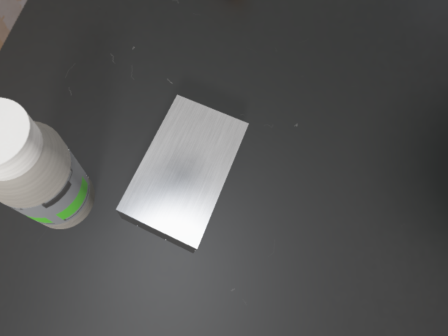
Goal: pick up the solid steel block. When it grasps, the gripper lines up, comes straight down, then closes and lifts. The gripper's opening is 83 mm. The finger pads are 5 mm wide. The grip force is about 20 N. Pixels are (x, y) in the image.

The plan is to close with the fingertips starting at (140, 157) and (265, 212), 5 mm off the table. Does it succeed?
Yes.
